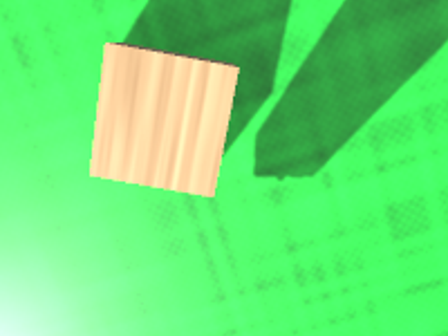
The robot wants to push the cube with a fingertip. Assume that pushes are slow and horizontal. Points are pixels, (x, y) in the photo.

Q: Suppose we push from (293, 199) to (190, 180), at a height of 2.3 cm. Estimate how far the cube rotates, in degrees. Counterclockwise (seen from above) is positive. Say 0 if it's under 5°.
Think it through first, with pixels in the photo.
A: In the photo, it goes mostly left.
The center of mass is at (165, 115). Projected to the push's height, it's at (163, 120).
The push's line passes below the center of mass.
Pushing left, below the center of mass, turns it clockwise.
Answer: -27
